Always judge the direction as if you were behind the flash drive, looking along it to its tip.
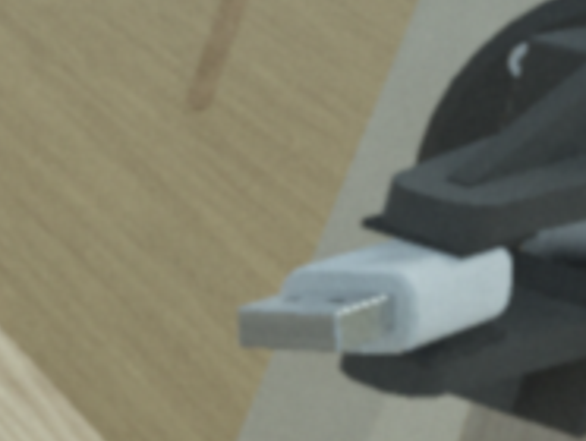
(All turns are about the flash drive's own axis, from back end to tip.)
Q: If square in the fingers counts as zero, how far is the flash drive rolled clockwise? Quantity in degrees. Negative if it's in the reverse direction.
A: 18
